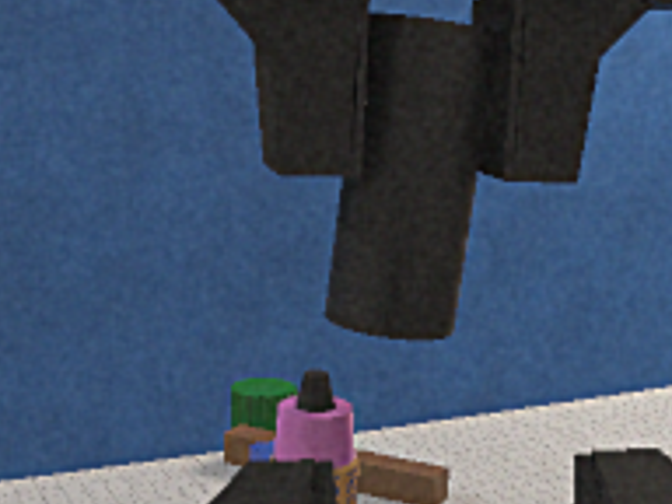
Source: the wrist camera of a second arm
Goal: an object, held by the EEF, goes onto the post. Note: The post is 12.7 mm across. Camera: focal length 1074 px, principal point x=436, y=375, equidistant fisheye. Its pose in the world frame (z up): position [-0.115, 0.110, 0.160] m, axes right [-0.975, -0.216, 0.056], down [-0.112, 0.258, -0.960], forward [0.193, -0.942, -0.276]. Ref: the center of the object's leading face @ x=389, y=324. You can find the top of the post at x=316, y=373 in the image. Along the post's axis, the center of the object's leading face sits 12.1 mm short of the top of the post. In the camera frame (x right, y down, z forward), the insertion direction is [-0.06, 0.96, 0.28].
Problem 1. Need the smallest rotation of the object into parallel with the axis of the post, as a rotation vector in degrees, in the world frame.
[-2, 5, 0]
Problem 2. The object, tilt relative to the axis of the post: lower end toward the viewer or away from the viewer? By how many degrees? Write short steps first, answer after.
If it were straight, the object would be seen about 77° from end-on
It's seen about 78° from end-on
Its tail end leans 78 - 77 = 1° away from the viewer, so its lower end points toward the viewer
Answer: Toward, 1 degree
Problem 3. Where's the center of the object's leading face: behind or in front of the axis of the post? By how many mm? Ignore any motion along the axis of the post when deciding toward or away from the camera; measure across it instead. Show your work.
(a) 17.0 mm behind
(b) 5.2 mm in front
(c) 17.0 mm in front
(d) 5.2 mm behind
Lower end at x=389, y=324, post at x=316, y=373
Gap along the axis ≈ 12.1 mm
Pushed straight on, it lands at x=385, y=409
Its miss has a component of 34.2 px toward the viewer
Scale that way ≈ 2.01 px/mm
Offset = 34.2 / 2.01 = 17.0 mm
Answer: c
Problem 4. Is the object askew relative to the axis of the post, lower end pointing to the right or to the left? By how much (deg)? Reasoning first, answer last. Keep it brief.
Lower end at x=389, y=324
30 mm back along its center line: x=420, y=102
If it were straight, that would be at x=400, y=100
The difference has a component of 20.7 px to the right
At about 7.68 px/mm, that's 20.7 / 7.68 = 2.7 mm
Its tail end leans asin(2.7 / 30) = 5° that way, so its lower end points to the left
Answer: Left, 5 degrees
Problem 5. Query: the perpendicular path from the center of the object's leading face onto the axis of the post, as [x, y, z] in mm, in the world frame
[14.6, -13.4, 0.0]
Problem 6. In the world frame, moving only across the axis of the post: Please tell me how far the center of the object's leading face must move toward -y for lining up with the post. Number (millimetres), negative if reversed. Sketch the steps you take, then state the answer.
Move to the right ≈ -10.2 mm, along [-0.96, -0.28, 0.00]
Move away from the viewer ≈ 17.0 mm, along [0.28, -0.96, 0.00]
y: -10.2 × -0.28 + 17.0 × -0.96 = -13.5 mm
Answer: 13.5
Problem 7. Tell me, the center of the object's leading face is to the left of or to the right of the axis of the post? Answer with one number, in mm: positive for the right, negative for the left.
10.2
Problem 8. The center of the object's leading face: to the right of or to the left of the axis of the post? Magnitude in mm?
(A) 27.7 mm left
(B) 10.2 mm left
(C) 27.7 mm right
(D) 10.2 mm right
D
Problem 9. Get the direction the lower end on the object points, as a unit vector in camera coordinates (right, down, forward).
[-0.14, 0.96, 0.25]
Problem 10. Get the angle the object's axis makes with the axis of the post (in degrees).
5 degrees
